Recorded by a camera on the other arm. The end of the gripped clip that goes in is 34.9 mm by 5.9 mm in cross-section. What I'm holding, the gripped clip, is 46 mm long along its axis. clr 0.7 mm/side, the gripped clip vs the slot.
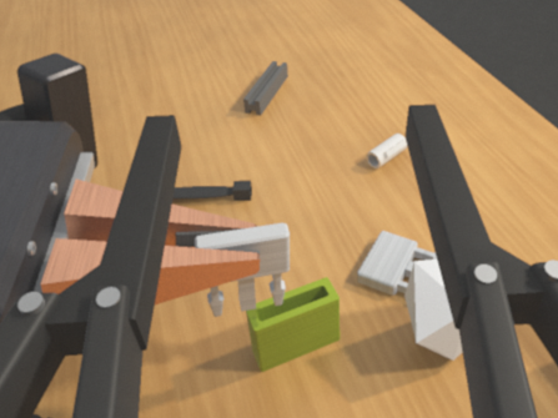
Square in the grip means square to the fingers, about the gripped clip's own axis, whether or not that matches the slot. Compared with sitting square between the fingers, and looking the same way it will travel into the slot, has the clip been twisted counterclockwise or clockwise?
counterclockwise
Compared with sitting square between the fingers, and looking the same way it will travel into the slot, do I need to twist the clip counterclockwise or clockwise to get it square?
clockwise
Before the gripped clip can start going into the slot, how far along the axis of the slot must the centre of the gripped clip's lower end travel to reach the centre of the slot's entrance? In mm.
11 mm
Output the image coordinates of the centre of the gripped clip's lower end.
[247, 305]
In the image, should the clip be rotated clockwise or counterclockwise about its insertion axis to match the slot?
counterclockwise
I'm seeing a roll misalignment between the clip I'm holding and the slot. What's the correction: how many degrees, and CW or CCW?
10° CCW
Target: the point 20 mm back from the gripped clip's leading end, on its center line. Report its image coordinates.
[245, 276]
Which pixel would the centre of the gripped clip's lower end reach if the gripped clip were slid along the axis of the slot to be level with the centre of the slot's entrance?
[250, 320]
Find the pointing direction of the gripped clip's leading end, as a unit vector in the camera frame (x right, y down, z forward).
[-0.04, 0.81, 0.59]
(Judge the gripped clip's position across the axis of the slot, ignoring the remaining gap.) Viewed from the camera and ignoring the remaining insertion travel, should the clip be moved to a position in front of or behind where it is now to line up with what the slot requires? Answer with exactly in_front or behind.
behind
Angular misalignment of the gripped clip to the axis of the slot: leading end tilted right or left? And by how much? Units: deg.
3 degrees left
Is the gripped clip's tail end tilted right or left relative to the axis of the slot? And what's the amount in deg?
3 degrees right
